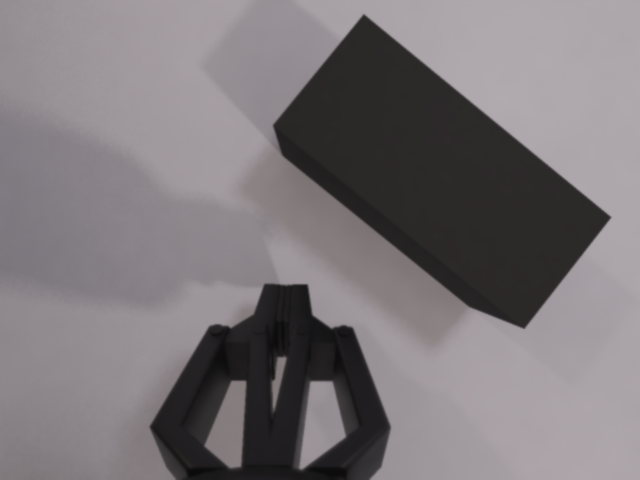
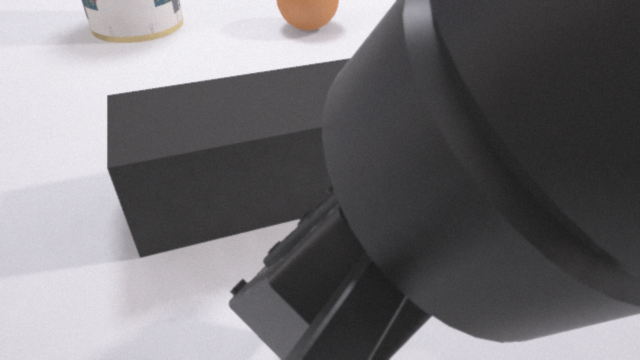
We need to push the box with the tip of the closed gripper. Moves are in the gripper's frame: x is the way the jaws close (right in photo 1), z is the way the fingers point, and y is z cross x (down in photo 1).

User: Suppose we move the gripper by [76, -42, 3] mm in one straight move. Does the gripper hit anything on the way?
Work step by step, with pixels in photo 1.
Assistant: Path of the gripper's tip: [286, 302] to [479, 220]
Height above the table: 21 mm to 42 mm
After 46 mm, a finger hits the box at [408, 240].
Answer: Yes

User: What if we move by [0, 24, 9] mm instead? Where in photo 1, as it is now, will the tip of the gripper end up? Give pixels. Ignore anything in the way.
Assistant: [288, 325]
